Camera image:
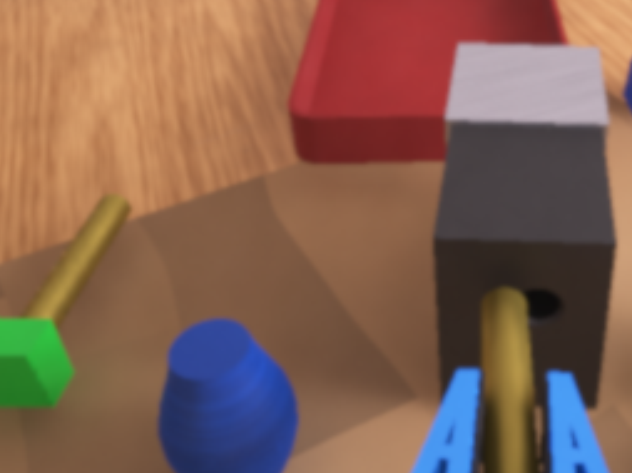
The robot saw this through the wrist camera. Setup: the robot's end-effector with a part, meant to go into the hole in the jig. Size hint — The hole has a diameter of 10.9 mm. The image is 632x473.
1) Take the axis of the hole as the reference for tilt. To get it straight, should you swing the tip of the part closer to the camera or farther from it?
closer

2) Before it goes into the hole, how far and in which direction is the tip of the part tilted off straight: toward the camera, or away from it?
7° away from the camera

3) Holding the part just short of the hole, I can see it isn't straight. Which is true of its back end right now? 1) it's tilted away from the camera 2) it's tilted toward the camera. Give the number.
2

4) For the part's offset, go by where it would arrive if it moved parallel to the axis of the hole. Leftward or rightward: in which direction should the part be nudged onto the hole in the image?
Rightward

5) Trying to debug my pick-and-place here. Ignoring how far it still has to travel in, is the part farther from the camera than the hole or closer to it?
Closer

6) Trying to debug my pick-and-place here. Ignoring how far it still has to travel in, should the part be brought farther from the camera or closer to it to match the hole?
Farther

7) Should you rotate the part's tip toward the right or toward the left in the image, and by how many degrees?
Toward the right, 4°

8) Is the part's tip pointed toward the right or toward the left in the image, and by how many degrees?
Toward the left, 4°
